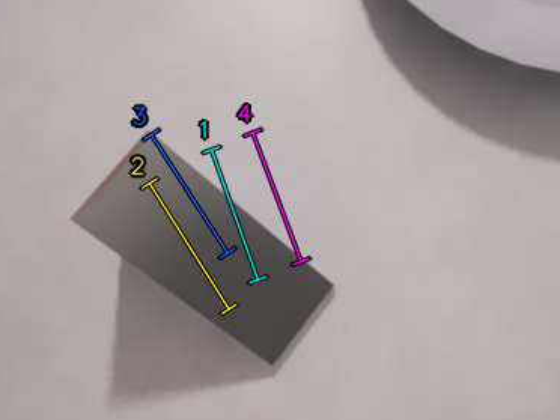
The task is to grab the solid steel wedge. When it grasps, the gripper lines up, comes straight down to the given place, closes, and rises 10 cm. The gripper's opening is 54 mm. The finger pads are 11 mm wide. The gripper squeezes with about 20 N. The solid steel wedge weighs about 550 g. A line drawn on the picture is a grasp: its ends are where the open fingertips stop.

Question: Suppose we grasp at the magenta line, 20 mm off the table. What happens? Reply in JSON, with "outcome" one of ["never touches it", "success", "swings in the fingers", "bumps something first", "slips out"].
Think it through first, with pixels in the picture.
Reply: Open fingertips: (252, 132) and (301, 261)
Way in: clear.
Between the pads: nothing. They close 3 mm to the side of it.
Answer: {"outcome": "never touches it"}
